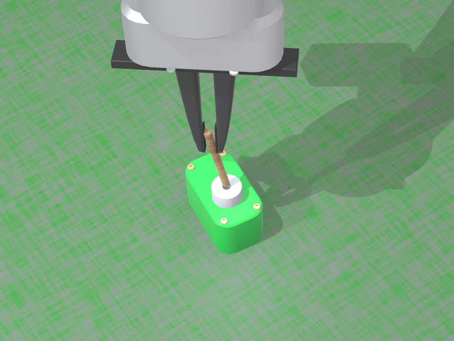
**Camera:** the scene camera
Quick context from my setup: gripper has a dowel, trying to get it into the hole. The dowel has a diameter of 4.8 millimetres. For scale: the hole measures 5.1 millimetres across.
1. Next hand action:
Swing the dowel's upper end 9 degrees right and 2 degrees away from the camera, pivoting on its tip. Then push it straight in.
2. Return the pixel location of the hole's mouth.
(226, 186)
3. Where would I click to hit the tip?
(226, 183)
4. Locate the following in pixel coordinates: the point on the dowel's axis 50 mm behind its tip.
(209, 138)
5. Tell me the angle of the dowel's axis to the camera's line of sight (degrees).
35 degrees
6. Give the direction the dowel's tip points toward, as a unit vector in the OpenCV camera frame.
[0.20, 0.54, 0.82]
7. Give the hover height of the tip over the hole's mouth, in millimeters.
2 mm
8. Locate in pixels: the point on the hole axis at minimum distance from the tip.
(226, 184)
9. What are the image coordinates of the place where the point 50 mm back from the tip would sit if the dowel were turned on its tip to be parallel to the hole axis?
(222, 133)
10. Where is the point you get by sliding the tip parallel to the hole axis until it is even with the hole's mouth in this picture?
(226, 185)
